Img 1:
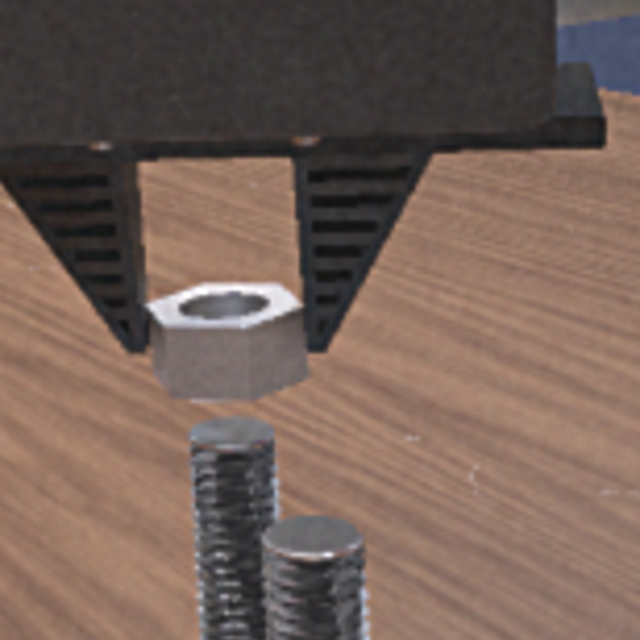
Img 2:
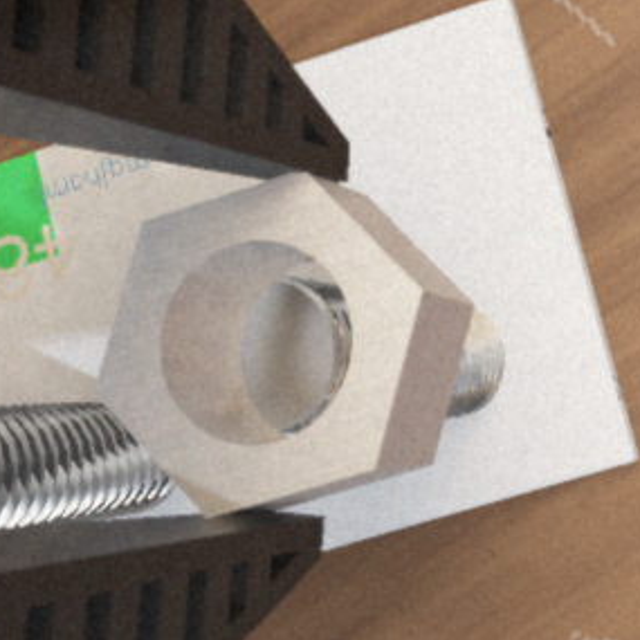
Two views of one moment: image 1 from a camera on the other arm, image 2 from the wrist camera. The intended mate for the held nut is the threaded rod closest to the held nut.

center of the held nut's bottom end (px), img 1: (230, 377)
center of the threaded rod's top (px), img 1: (231, 430)
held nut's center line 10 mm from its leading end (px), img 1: (225, 324)
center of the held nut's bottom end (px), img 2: (326, 351)
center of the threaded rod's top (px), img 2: (263, 353)
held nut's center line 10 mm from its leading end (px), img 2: (275, 344)
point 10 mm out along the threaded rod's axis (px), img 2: (211, 352)
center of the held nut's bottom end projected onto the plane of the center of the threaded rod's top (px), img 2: (355, 352)
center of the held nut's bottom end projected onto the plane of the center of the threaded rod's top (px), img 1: (232, 412)
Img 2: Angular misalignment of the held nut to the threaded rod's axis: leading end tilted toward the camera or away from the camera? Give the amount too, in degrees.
0°
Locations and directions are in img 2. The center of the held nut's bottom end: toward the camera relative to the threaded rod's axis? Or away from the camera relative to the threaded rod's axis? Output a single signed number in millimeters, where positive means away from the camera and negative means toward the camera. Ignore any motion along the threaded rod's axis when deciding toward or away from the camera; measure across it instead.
-9
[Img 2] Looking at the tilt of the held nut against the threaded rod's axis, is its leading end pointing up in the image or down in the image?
down
